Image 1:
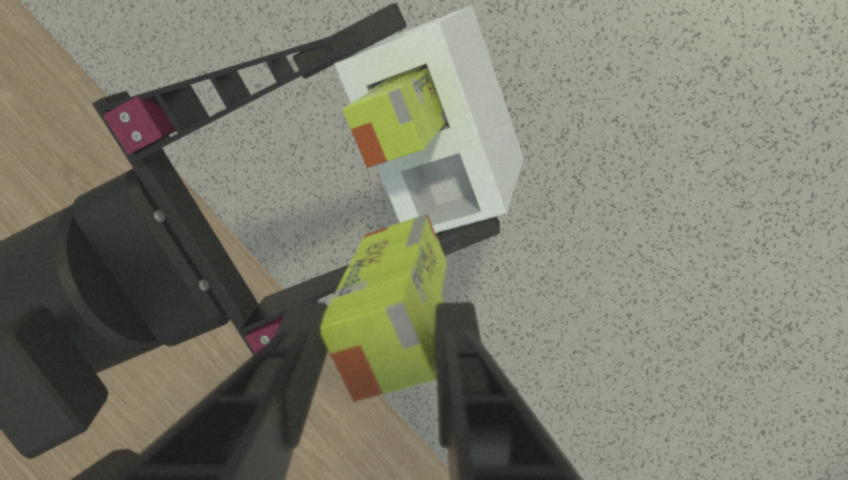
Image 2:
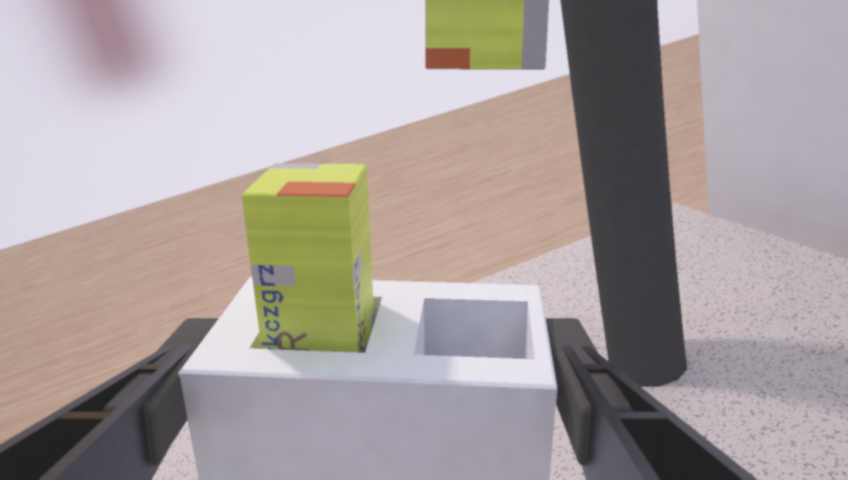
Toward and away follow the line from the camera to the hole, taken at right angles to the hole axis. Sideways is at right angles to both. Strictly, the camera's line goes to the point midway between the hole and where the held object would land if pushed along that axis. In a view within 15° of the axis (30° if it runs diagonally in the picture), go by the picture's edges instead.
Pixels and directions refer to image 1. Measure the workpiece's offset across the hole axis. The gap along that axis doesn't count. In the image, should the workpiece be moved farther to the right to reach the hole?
No
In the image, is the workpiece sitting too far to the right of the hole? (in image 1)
Yes
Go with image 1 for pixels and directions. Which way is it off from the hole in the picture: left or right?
Right
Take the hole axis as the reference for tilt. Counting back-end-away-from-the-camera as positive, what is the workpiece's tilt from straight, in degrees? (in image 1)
-6 degrees
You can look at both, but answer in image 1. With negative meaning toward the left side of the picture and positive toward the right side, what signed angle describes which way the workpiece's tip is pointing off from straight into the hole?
-5°
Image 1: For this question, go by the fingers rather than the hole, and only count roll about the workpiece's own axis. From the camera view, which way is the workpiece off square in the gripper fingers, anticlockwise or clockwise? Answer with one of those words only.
anticlockwise
